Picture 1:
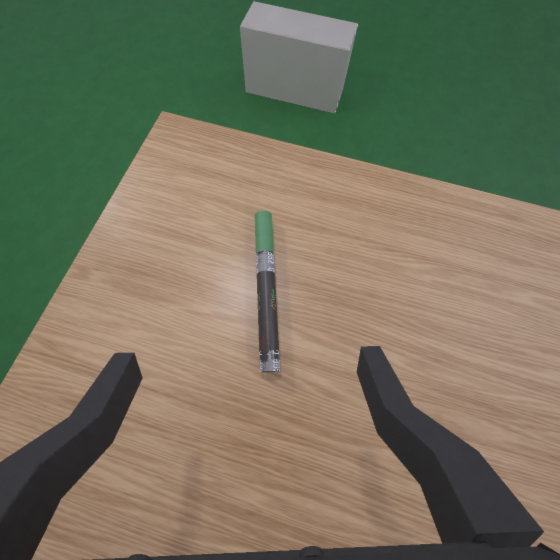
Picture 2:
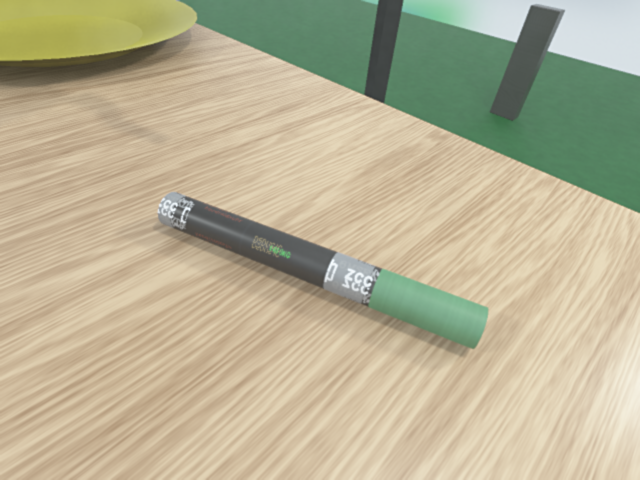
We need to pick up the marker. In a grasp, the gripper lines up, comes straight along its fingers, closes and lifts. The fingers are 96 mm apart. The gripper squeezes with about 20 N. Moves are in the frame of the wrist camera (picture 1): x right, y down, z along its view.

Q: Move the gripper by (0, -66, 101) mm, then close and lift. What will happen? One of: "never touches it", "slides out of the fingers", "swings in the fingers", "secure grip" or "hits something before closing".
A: never touches it
